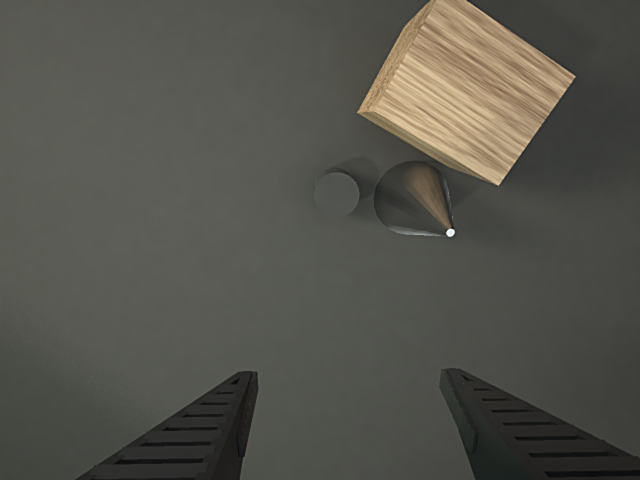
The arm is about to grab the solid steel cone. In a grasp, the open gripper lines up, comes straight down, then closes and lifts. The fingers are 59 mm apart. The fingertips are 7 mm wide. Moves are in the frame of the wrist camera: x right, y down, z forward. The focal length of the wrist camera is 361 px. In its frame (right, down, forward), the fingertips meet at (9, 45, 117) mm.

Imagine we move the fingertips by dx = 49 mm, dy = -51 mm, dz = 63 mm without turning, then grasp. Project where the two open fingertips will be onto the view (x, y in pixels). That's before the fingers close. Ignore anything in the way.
(378, 229) and (496, 227)

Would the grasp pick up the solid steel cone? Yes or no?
Yes

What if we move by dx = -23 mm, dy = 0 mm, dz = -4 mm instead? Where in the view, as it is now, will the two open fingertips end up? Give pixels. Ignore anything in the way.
(181, 384) and (369, 382)

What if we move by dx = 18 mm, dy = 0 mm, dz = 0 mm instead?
(314, 380) and (495, 377)

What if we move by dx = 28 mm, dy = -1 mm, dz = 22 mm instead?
(339, 354) and (492, 352)
